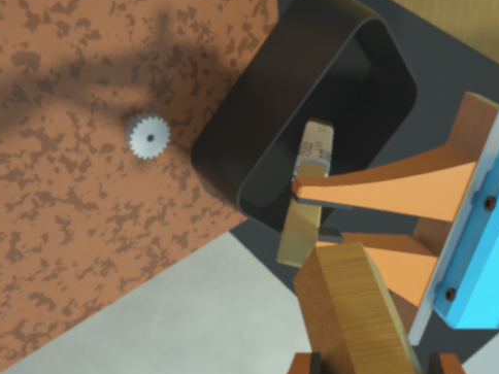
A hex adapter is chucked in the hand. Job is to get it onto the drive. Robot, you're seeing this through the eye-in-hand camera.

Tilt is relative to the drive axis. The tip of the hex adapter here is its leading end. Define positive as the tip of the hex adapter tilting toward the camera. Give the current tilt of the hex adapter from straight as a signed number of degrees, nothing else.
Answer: 15
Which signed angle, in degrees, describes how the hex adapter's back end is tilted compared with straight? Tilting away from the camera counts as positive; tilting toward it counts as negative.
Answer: +15°
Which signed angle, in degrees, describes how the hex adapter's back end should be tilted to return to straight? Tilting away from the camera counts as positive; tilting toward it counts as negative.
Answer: -15°
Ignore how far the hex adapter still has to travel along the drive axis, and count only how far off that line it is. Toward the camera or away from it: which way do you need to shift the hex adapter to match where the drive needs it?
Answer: Toward
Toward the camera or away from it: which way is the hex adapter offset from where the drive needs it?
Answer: Away
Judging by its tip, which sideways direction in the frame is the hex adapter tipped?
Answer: Left
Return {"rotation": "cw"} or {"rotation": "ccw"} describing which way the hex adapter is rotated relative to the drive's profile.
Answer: {"rotation": "ccw"}
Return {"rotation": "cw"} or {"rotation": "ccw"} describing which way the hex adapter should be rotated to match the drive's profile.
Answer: {"rotation": "cw"}
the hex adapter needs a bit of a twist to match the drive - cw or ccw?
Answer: cw
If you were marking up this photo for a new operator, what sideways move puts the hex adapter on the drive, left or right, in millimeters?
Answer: Left, 11.1 mm
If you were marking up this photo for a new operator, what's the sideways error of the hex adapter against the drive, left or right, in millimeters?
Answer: Right, 11.1 mm
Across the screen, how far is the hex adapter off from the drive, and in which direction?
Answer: 11.1 mm to the right
